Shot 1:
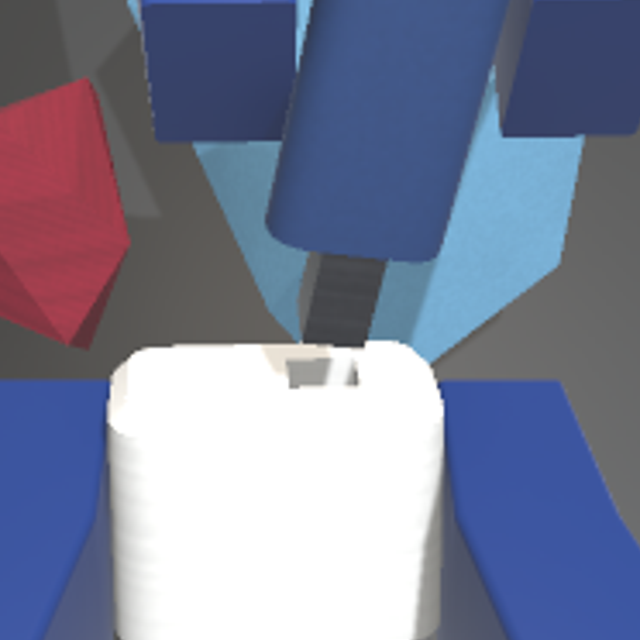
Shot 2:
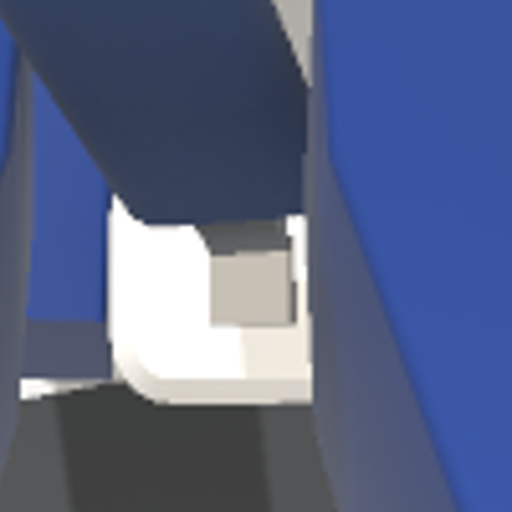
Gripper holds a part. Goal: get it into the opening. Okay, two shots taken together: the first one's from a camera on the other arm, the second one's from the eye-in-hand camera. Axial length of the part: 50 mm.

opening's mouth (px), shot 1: (322, 372)
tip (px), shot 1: (329, 327)
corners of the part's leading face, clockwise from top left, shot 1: (296, 304), (357, 311), (364, 351), (300, 344)
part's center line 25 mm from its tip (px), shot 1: (402, 33)
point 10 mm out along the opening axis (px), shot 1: (321, 249)
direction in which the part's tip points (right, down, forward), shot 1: [-0.18, 0.86, 0.49]
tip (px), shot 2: (248, 215)
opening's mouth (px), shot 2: (252, 279)
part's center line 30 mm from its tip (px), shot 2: (157, 43)
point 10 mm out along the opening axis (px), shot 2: (257, 279)
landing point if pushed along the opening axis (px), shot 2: (246, 217)
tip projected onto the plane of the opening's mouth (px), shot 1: (329, 392)
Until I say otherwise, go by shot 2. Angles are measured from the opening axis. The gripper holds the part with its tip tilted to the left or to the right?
The tip is tilted to the right.
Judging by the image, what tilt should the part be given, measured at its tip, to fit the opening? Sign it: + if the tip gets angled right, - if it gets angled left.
-10°
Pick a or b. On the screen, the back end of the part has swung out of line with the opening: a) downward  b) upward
b
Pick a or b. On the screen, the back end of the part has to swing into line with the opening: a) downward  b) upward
a
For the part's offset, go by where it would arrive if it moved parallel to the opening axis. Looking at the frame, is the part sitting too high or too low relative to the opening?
Too high
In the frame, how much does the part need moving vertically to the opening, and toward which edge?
4 mm, toward the bottom edge
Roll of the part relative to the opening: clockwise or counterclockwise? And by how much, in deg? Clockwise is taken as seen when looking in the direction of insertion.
counterclockwise, 2°
